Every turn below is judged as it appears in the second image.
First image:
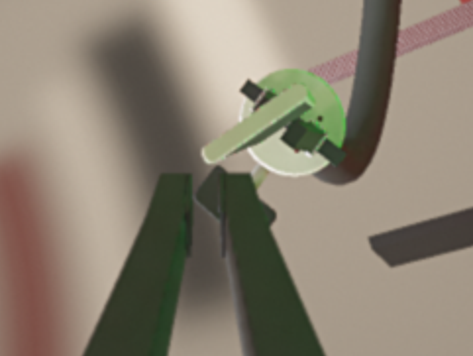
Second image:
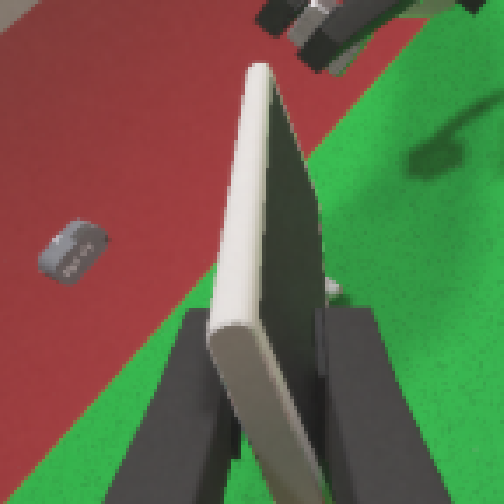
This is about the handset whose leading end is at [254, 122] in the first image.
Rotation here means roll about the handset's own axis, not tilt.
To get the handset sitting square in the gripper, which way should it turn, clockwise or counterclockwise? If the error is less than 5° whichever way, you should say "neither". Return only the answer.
Clockwise
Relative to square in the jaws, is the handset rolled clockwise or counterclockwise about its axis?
Counterclockwise
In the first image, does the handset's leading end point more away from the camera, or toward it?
Toward
